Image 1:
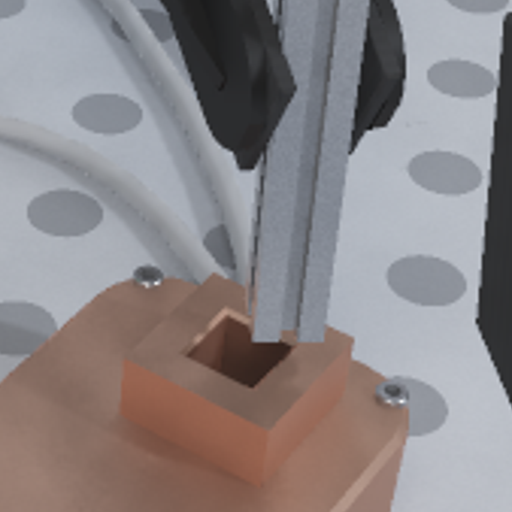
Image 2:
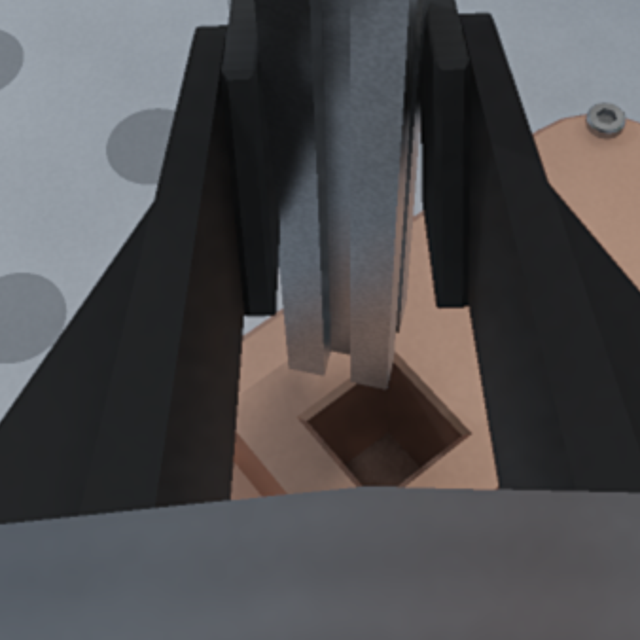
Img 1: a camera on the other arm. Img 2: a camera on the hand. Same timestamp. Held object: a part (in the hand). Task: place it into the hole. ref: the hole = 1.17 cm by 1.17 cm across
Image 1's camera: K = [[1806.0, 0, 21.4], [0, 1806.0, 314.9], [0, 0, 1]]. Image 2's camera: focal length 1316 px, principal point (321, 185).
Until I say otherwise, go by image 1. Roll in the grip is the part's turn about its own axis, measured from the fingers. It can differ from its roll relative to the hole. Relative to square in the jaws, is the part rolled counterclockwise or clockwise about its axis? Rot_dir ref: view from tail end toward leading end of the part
clockwise
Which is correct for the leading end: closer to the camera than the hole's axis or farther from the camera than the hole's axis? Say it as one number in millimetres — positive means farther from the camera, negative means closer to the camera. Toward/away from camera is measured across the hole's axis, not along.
-3.5
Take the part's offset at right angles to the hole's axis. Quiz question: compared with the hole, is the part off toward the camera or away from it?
Toward it
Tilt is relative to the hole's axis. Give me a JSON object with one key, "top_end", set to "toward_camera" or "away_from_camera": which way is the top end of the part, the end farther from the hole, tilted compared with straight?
{"top_end": "away_from_camera"}
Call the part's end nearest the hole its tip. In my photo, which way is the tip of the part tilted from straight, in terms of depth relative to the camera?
Toward the camera
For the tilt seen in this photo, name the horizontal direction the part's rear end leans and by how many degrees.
Left, 2°
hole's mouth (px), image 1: (240, 347)
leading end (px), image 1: (283, 319)
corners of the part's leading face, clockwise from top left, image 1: (244, 298), (313, 297), (323, 341), (252, 342)
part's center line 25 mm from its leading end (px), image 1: (299, 176)
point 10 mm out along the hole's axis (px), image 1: (246, 297)
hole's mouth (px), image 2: (384, 425)
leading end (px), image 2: (348, 334)
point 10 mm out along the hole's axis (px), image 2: (385, 382)
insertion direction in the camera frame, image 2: [0.03, 0.57, 0.82]
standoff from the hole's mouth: 9.7 mm
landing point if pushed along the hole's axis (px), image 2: (349, 377)
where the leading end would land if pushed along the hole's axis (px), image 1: (275, 368)
